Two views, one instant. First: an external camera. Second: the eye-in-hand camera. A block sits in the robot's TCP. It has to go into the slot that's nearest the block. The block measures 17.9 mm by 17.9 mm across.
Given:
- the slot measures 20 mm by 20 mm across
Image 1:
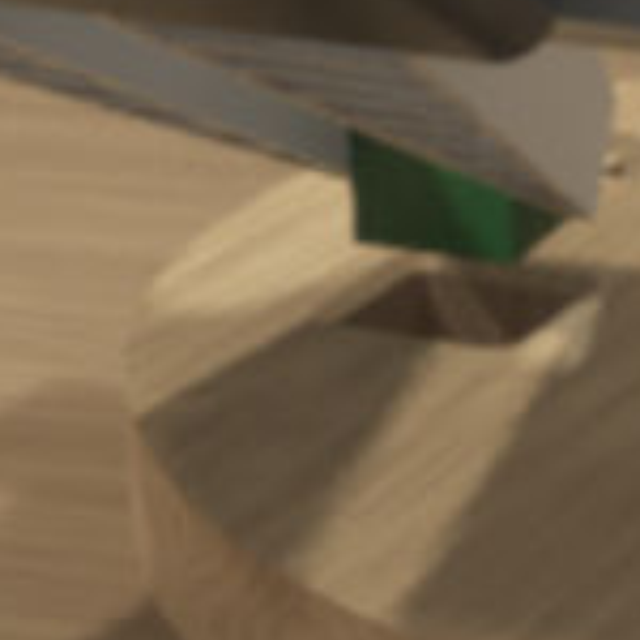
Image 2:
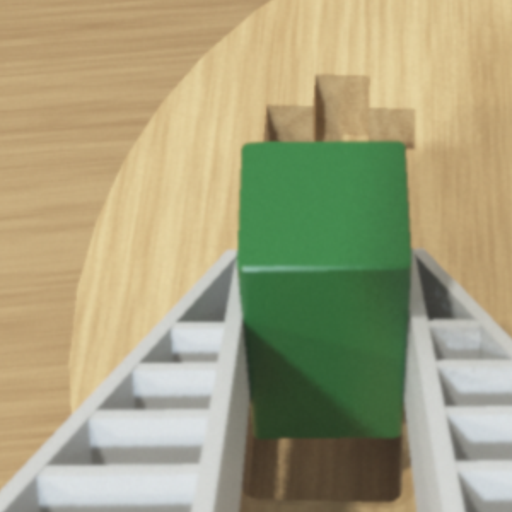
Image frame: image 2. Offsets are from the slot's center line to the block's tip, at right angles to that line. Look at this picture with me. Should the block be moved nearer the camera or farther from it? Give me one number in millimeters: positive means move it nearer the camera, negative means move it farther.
+2 mm
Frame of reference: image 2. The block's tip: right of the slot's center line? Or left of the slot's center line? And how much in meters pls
0.000 m
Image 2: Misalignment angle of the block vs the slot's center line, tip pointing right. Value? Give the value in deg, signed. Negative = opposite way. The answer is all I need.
0
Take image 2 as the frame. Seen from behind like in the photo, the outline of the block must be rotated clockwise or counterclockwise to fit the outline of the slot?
clockwise
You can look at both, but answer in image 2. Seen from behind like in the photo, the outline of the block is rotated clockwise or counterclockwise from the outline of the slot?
counterclockwise
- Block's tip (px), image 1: (470, 226)
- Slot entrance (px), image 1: (457, 297)
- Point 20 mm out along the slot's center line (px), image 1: (453, 108)
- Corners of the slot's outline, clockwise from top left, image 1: (320, 314), (416, 253), (588, 281), (500, 344)
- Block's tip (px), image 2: (327, 377)
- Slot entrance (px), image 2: (324, 424)
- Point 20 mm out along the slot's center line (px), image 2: (323, 329)
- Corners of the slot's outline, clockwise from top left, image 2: (251, 357), (404, 362), (402, 496), (238, 491)
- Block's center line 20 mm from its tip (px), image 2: (325, 277)
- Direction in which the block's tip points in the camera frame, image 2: [-0.01, 0.62, 0.79]
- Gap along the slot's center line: 0.007 m
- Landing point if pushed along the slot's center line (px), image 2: (327, 408)
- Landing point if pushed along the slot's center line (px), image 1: (471, 290)
